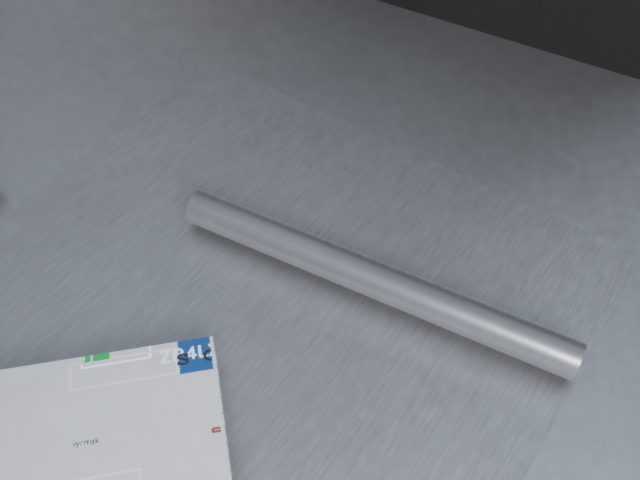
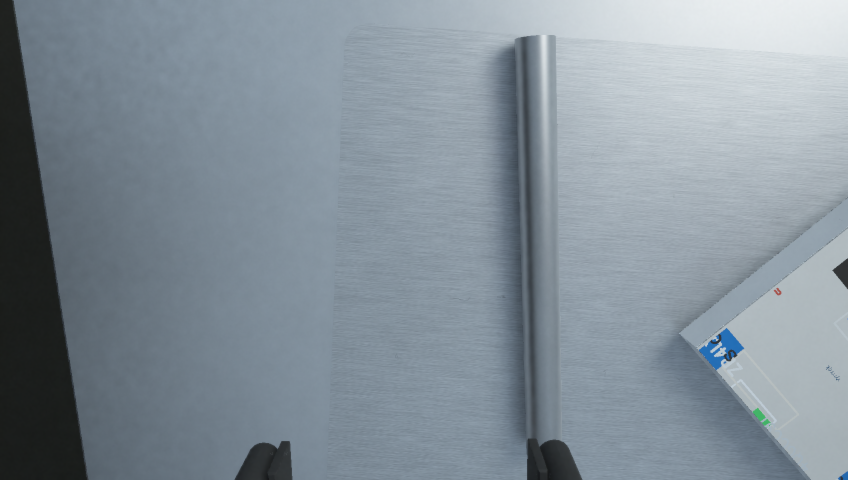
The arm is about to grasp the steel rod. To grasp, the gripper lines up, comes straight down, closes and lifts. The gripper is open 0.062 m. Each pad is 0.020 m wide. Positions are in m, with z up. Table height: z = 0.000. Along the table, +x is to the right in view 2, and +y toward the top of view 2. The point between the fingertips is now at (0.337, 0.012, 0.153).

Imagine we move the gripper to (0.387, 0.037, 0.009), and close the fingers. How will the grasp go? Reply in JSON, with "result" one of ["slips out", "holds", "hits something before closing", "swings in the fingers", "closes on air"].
{"result": "holds"}

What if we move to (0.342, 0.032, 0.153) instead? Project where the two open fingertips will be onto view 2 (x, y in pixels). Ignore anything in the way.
(309, 405) and (549, 403)

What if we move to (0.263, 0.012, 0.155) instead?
(8, 477) and (244, 475)

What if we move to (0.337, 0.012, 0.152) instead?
(293, 470) and (525, 468)

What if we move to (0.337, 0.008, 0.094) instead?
(328, 390) and (499, 389)
